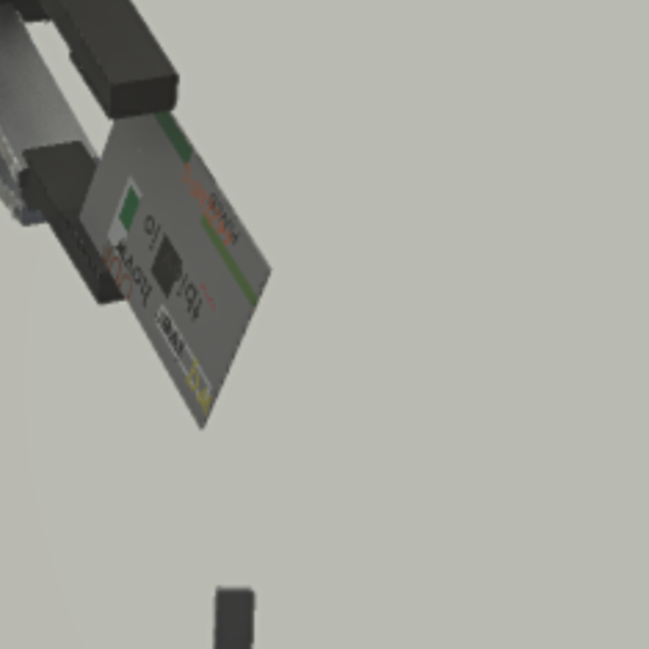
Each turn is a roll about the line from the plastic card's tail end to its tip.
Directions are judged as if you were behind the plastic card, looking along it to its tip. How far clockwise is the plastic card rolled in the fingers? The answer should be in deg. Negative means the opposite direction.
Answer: -14

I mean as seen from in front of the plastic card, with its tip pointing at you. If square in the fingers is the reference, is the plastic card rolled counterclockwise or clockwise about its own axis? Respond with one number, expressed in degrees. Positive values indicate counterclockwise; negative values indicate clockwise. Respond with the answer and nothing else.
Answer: -14

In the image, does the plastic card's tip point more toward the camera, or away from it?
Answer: Toward

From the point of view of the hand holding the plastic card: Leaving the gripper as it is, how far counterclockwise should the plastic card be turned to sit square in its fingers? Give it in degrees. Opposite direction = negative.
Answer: -14

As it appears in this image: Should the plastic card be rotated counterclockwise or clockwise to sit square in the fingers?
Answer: Counterclockwise
